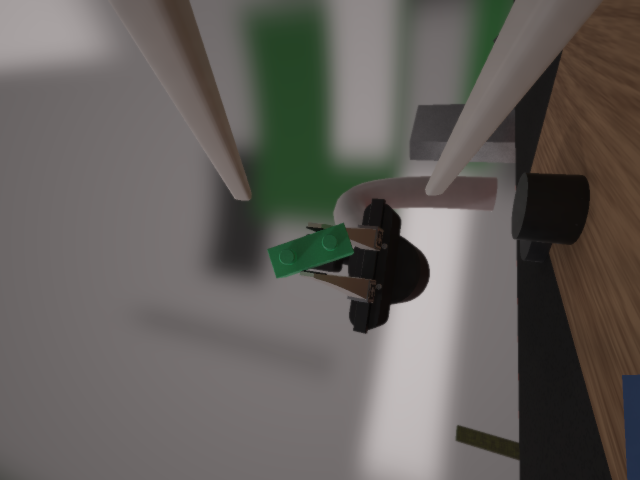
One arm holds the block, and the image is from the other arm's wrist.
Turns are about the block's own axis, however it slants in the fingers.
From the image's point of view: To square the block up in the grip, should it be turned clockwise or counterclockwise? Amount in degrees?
Clockwise, 28 degrees

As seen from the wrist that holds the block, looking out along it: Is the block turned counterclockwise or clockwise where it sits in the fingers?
Clockwise

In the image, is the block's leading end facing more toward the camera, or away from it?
Toward
